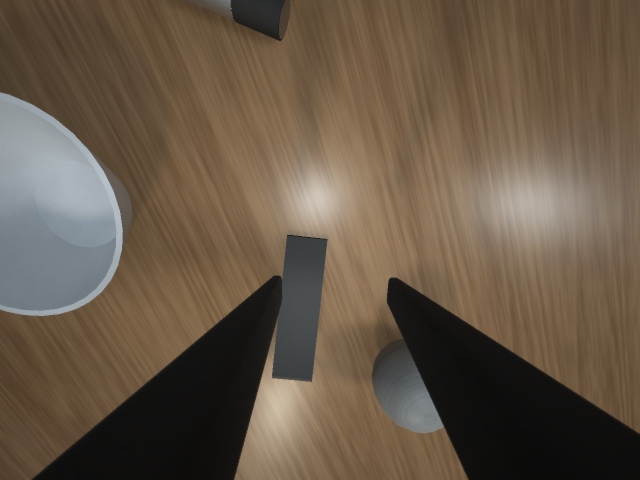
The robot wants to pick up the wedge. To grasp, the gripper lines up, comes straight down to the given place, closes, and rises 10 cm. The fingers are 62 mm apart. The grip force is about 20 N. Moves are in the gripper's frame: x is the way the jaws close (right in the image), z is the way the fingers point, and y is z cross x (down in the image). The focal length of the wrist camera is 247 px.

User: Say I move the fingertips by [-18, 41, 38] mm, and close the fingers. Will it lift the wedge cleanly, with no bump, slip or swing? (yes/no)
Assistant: yes
